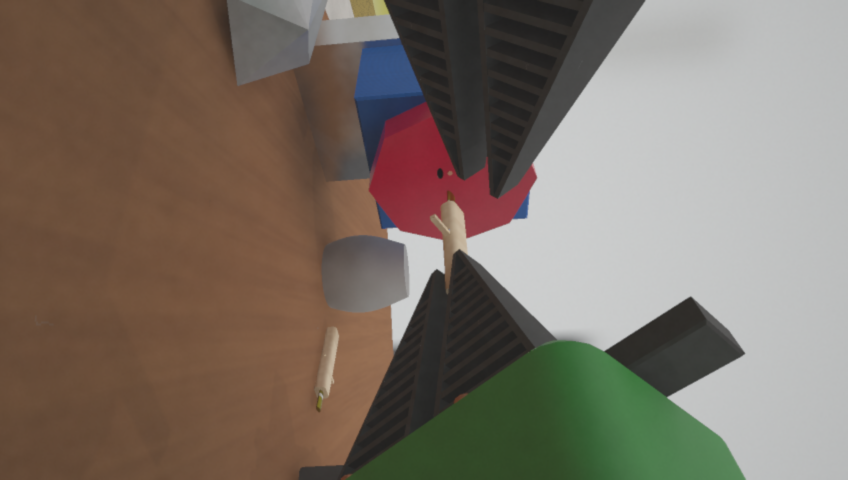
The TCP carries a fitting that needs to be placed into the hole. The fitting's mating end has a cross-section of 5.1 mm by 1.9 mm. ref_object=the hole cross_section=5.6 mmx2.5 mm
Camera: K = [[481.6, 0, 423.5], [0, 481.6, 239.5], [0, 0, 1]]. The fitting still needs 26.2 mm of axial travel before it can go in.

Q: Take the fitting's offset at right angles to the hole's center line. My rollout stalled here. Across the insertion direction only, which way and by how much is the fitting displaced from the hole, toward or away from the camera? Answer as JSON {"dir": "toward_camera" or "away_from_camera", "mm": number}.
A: {"dir": "toward_camera", "mm": 10.2}

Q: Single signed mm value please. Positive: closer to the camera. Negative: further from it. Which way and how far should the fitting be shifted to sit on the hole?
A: -10.2

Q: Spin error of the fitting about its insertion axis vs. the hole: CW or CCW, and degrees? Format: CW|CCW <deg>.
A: CCW 28

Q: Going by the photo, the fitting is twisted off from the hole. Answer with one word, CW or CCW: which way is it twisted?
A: CCW

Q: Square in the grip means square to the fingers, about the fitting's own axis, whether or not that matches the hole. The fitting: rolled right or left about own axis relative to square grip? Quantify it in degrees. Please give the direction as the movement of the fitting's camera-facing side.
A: right, 16°

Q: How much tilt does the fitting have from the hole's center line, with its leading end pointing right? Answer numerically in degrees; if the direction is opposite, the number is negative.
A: 0

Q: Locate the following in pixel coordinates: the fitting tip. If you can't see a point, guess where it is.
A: (450, 194)

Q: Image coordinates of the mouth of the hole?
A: (440, 173)

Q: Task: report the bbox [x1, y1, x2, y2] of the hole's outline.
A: [437, 168, 443, 178]

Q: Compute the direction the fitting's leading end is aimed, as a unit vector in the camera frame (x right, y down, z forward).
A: [-0.02, -0.71, 0.70]

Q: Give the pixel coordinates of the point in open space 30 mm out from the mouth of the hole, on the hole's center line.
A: (443, 222)

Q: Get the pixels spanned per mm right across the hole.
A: 2.4

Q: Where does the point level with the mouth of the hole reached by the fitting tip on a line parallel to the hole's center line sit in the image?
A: (447, 153)
